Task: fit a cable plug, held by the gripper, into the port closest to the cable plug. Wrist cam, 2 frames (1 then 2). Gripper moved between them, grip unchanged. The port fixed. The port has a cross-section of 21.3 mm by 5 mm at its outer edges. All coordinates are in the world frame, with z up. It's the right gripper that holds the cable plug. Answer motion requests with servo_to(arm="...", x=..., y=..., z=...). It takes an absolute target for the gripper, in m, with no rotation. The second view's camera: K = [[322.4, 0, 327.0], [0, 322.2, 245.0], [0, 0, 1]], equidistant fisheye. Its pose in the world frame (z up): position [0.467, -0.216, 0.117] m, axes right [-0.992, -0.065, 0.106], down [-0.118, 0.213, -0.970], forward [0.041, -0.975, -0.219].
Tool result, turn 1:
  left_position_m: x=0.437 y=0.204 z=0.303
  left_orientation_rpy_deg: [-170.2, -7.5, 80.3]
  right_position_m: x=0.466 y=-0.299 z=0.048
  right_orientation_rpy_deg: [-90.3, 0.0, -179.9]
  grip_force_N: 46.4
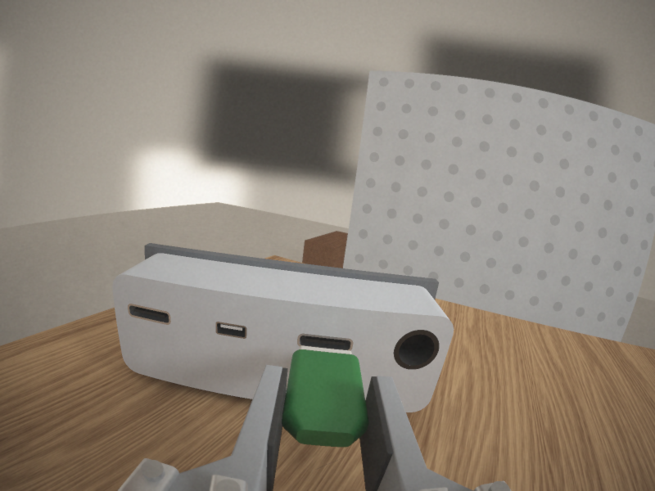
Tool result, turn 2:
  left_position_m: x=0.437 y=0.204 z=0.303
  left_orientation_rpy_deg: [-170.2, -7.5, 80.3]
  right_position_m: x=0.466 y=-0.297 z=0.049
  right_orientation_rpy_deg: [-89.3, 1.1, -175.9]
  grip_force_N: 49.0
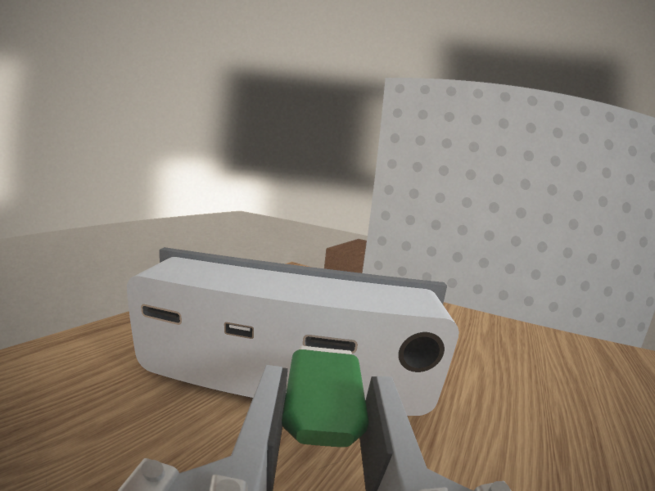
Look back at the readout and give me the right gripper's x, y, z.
x=0.466 y=-0.297 z=0.049
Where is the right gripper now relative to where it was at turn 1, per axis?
x=0.000 y=0.002 z=0.001
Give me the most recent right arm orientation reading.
[-89.3, 1.1, -175.9]
